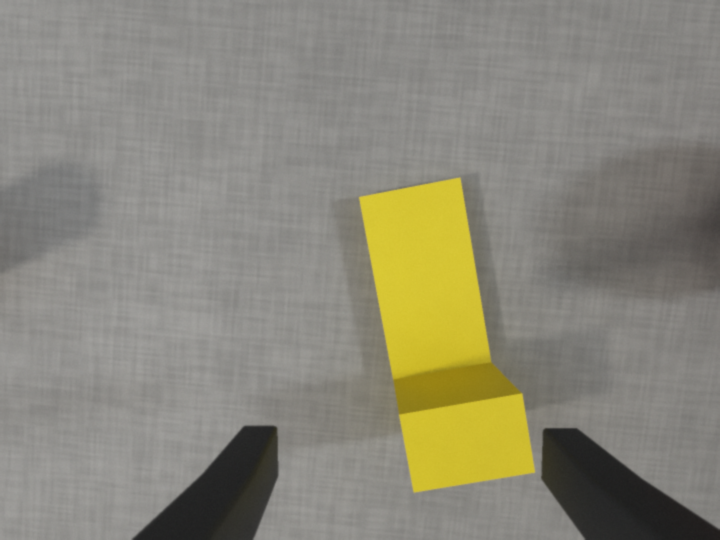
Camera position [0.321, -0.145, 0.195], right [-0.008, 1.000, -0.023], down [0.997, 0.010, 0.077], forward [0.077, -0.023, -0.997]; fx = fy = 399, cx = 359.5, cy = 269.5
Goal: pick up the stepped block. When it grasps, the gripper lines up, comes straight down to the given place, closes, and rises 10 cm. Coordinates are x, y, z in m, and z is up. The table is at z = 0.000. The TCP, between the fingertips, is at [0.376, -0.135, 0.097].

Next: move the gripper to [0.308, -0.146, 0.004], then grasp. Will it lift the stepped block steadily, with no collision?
No
